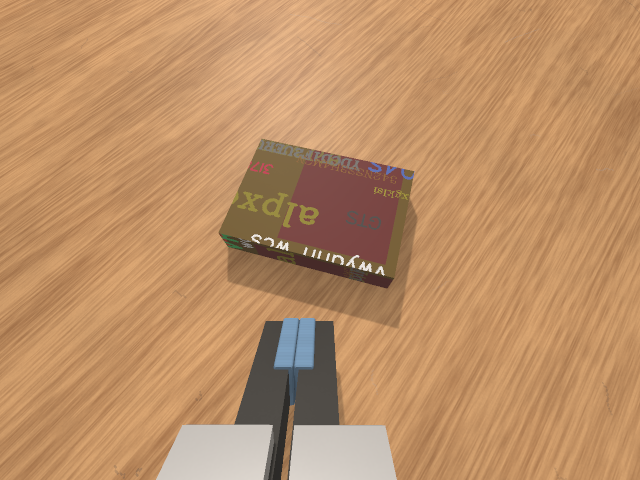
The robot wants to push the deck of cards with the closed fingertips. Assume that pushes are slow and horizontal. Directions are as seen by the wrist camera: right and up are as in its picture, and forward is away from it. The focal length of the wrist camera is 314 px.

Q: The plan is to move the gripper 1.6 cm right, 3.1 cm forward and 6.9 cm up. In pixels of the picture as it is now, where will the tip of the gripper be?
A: (334, 186)

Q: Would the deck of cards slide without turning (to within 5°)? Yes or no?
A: No

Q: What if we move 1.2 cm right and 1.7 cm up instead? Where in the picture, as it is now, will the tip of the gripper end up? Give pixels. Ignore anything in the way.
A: (328, 294)
